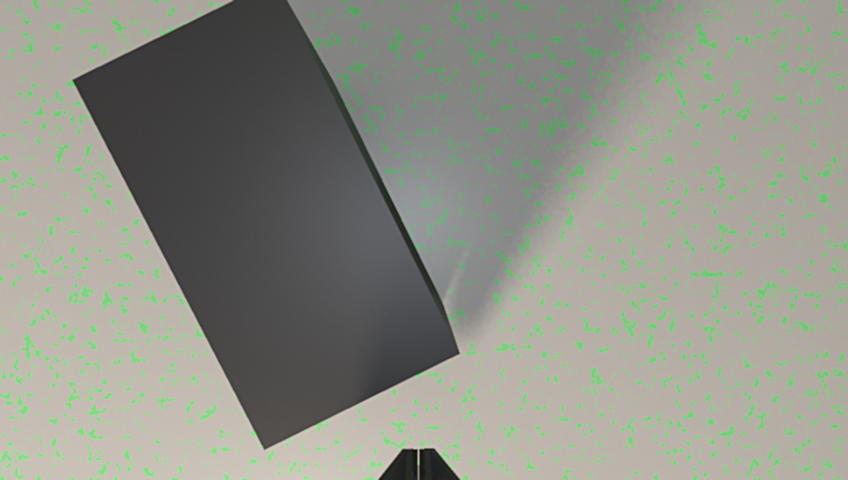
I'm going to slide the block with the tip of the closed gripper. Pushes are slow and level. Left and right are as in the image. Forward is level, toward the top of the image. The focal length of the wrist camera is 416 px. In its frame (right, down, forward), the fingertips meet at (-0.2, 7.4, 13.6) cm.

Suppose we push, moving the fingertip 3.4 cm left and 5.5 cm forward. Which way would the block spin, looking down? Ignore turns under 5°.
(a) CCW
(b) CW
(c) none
b

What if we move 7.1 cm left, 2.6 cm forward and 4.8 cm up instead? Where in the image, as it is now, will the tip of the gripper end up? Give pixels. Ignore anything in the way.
(72, 479)

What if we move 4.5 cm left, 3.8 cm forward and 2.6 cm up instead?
(243, 382)
